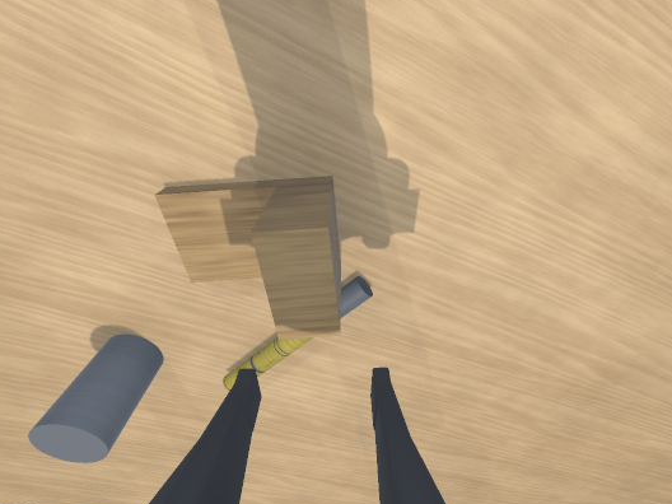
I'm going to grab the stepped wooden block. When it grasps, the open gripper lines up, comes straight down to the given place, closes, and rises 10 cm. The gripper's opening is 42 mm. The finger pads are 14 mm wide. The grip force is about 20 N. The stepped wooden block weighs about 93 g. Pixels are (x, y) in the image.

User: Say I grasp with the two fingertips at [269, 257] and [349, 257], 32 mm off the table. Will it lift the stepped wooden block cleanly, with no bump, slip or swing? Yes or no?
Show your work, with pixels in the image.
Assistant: Way in: clear.
The fingers overlap it by 39 mm from their tips.
Width at the pads: 29 mm
Once gripped, the pads press on it head-on.
Weight: about 93 g
Center of mass: [283, 245], 15 mm horizontally from the middle of where it's gripped
The pads can hold that.
Answer: Yes
